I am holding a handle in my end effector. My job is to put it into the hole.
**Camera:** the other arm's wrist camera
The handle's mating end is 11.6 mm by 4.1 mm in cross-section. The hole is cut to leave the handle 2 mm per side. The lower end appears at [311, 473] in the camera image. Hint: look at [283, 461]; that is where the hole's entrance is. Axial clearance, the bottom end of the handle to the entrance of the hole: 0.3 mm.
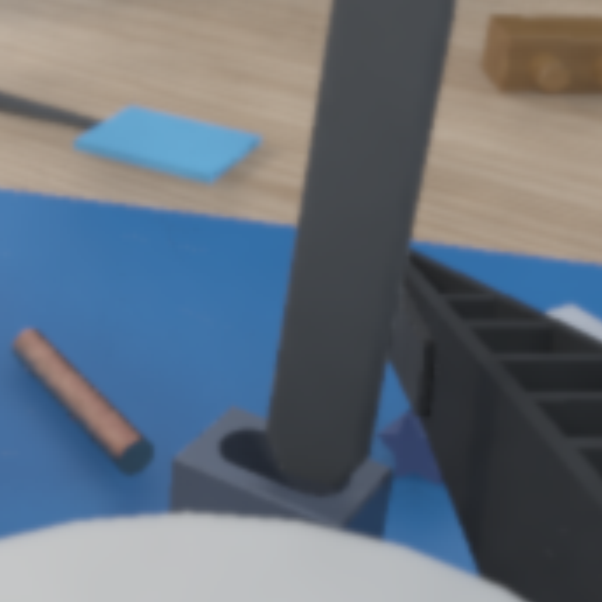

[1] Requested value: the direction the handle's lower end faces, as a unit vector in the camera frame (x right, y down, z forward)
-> [-0.08, 0.91, 0.40]
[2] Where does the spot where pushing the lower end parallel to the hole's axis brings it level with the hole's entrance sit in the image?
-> [311, 476]
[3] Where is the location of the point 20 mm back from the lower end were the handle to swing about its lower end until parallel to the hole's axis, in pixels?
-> [332, 316]
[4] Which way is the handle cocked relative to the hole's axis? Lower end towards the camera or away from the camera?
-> Towards
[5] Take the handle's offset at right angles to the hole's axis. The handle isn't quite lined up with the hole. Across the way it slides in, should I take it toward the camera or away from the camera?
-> away
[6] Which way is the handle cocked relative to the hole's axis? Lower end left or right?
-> Left
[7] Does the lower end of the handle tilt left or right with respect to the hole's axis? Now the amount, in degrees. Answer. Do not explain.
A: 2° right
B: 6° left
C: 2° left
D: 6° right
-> C
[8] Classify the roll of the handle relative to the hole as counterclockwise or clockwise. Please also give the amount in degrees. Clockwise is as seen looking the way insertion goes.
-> 12° counterclockwise
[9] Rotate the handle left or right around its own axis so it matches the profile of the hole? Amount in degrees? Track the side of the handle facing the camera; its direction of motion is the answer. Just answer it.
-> 12° left
